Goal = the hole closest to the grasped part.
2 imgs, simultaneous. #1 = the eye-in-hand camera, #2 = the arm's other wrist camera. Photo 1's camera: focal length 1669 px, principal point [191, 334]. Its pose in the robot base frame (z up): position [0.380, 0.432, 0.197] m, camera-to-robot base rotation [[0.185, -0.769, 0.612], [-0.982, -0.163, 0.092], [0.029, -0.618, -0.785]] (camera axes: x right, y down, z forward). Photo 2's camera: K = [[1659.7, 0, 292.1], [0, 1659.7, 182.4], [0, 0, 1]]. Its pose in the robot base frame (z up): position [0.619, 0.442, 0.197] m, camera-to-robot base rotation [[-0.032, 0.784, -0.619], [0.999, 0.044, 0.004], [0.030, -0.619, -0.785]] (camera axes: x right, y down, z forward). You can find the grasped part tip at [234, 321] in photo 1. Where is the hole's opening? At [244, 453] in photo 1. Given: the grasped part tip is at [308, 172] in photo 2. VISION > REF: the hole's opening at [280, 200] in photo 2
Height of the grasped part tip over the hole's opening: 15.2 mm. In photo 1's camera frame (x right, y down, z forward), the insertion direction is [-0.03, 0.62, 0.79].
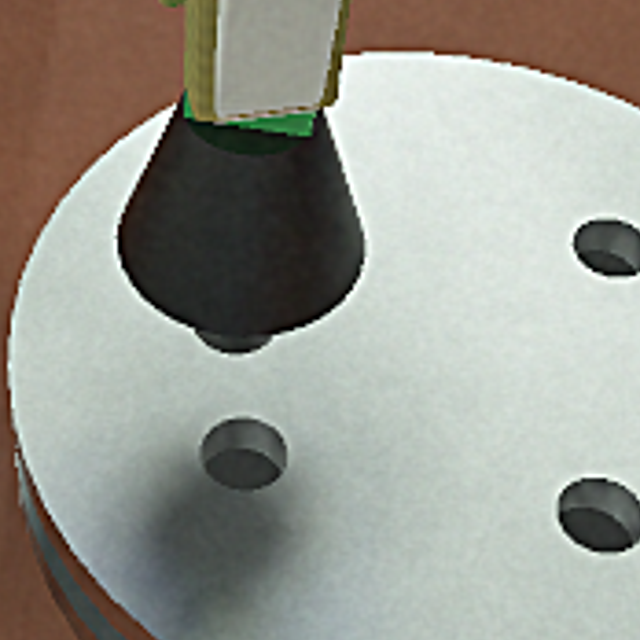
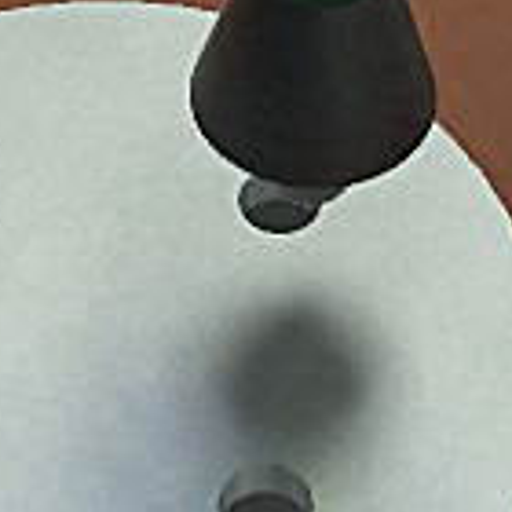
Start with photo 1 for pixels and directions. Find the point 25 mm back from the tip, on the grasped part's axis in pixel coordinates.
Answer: [246, 170]
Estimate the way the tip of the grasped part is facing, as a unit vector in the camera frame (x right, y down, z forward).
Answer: [-0.03, 0.62, 0.79]
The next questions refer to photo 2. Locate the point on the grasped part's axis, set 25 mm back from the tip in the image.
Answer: [317, 22]
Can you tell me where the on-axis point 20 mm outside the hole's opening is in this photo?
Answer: [284, 95]
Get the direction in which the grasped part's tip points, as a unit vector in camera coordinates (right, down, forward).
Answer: [-0.03, 0.62, 0.79]
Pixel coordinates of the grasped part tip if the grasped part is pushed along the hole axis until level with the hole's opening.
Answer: [303, 249]
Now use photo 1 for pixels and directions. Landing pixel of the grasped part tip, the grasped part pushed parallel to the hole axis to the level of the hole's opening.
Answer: [228, 399]
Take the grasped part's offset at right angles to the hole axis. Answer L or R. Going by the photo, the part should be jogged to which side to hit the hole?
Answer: R
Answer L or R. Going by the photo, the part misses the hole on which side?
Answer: L
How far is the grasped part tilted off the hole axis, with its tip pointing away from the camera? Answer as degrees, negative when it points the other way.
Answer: 0.0
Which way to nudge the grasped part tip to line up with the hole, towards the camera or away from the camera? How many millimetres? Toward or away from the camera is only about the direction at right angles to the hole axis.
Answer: Towards, 7.8 mm
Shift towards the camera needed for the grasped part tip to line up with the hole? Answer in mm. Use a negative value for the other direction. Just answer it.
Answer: 7.8
